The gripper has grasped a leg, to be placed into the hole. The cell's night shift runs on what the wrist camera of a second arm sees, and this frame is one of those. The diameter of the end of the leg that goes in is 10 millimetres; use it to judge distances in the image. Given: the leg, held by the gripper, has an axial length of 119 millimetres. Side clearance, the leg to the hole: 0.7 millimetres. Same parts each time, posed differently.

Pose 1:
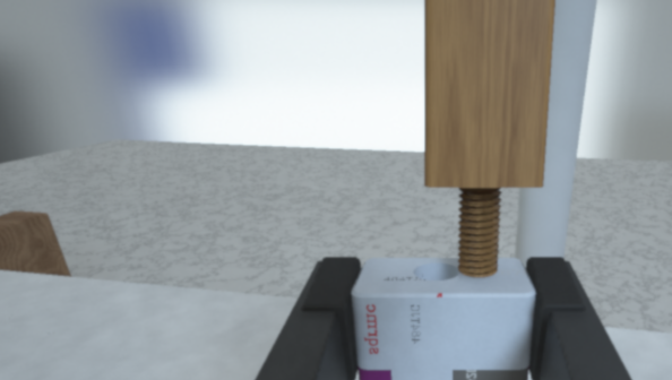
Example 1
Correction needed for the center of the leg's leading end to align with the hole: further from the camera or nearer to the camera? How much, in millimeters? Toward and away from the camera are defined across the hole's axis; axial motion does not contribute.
further, 1.4 mm
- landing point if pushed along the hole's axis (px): [477, 274]

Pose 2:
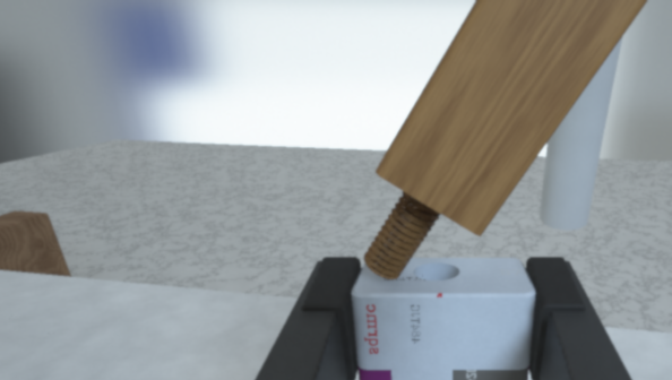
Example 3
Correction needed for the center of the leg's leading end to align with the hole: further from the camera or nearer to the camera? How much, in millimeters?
further, 4.0 mm
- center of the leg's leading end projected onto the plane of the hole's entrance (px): [382, 279]

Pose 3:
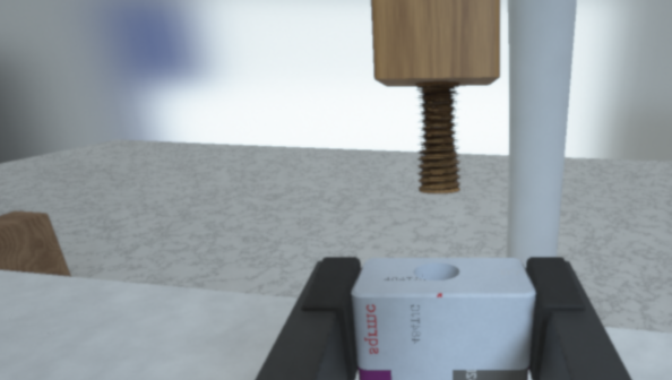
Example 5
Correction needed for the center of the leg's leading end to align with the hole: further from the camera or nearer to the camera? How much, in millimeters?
further, 1.4 mm
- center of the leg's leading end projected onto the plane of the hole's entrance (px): [439, 273]

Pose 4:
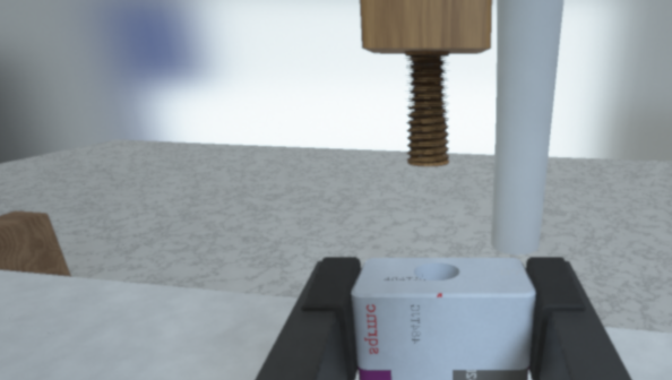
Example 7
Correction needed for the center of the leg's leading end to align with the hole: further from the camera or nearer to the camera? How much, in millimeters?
nearer, 0.4 mm
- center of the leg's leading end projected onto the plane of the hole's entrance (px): [429, 270]

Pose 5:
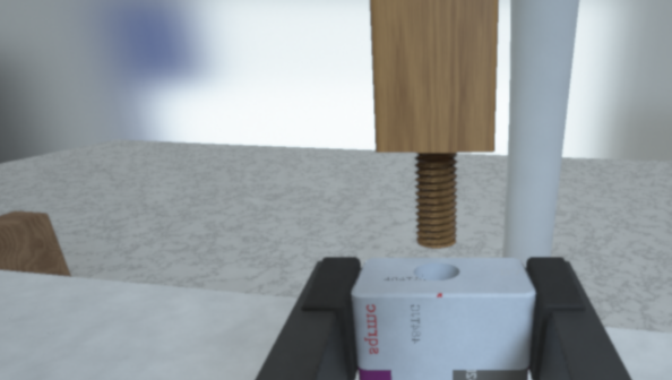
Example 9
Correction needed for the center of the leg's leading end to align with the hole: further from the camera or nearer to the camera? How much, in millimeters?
0.0 mm
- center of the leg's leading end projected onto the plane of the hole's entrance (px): [436, 271]

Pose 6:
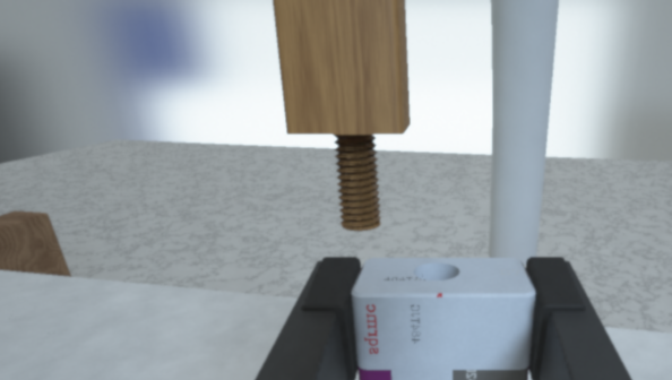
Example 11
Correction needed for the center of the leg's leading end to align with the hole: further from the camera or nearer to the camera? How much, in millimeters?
nearer, 5.8 mm
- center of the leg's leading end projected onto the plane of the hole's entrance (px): [364, 265]

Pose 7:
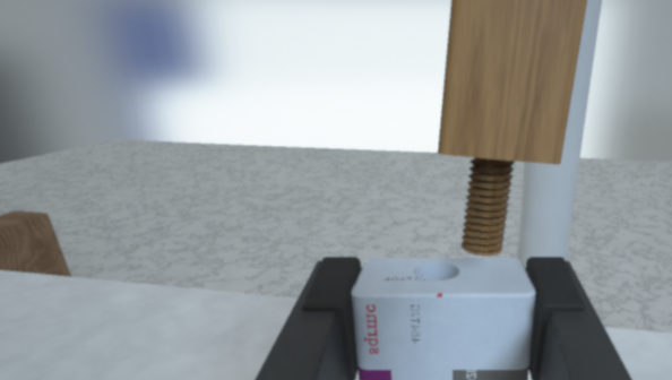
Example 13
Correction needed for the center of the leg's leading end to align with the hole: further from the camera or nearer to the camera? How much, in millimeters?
further, 2.7 mm
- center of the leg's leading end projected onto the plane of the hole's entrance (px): [480, 276]
